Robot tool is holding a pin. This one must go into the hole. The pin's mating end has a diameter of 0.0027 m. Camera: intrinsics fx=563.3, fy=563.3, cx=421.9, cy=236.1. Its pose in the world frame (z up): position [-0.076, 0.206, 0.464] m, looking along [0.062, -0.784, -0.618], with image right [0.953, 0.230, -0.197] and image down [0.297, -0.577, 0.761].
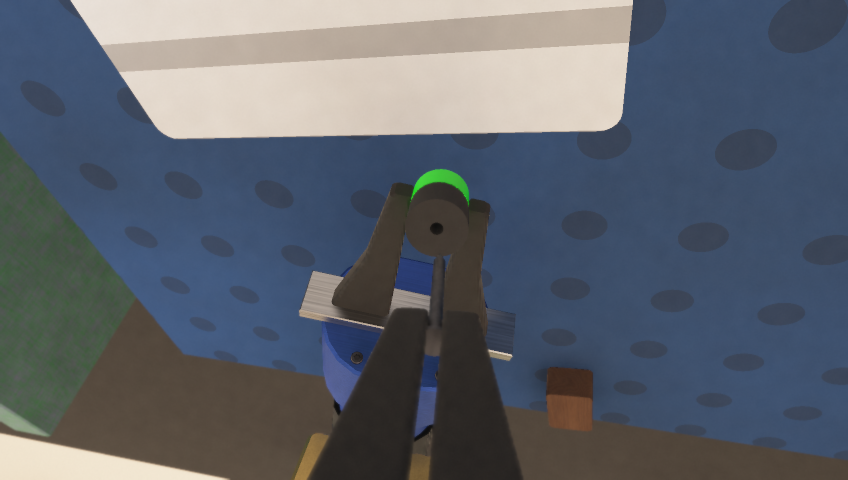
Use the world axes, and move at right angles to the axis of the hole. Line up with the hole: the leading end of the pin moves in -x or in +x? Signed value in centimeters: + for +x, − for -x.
-0.08
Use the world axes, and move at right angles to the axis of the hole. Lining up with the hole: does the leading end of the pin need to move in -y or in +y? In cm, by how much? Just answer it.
0.35 cm -y
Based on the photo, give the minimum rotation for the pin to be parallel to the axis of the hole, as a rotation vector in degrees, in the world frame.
[1, -1, 0]
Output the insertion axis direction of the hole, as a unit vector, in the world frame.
[0.00, -0.43, -0.90]
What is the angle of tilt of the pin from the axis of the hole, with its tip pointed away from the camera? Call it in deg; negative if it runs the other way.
1
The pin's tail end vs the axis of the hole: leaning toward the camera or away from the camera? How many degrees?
1 degree toward
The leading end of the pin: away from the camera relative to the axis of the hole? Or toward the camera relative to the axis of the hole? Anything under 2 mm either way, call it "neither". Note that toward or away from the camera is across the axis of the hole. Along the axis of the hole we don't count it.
toward
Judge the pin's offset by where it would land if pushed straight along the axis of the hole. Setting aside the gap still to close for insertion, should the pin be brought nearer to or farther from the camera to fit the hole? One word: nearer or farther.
farther
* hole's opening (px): (436, 228)
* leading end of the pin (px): (440, 254)
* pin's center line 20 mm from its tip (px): (436, 300)
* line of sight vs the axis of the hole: 25 degrees
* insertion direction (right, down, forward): [0.08, -0.44, 0.90]
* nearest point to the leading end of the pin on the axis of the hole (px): (431, 266)
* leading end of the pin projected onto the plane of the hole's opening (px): (444, 217)
